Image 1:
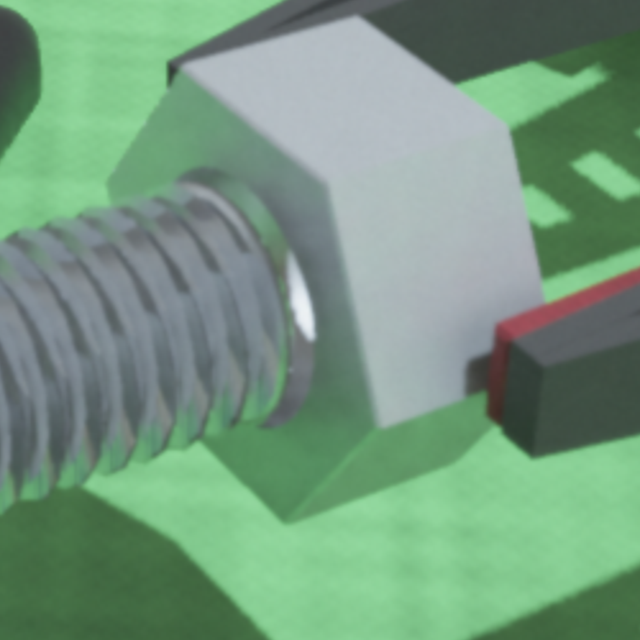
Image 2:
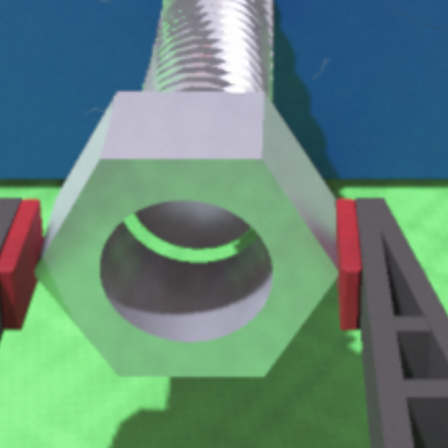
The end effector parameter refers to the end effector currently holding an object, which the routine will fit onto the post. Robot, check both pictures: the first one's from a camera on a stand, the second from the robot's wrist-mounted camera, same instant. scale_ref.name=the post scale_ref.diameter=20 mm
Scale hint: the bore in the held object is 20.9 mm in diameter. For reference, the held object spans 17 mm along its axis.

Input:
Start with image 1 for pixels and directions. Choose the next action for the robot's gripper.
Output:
It's lined up and straight, so push it straight on.
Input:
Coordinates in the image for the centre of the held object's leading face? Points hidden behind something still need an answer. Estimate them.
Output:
[232, 297]
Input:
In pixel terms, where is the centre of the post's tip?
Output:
[223, 300]
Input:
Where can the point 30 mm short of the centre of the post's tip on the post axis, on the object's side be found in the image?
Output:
[524, 202]
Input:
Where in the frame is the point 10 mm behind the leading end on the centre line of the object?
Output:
[336, 264]
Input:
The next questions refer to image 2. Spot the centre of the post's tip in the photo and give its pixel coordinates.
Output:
[195, 193]
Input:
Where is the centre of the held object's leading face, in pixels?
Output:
[195, 197]
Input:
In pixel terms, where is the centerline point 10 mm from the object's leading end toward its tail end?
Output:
[190, 240]
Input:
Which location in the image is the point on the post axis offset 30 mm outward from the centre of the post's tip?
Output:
[178, 338]
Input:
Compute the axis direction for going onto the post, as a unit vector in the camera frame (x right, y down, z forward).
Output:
[0.00, -0.47, 0.88]
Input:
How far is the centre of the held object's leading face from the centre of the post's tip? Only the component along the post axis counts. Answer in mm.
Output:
1 mm
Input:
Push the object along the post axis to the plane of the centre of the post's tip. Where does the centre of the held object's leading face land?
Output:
[195, 193]
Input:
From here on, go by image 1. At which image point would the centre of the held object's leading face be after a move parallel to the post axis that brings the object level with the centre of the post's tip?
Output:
[223, 300]
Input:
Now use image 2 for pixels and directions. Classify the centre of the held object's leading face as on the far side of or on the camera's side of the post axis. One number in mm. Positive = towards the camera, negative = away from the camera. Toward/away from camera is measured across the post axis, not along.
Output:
0
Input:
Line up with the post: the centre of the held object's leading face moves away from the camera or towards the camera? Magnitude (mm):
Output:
0 mm
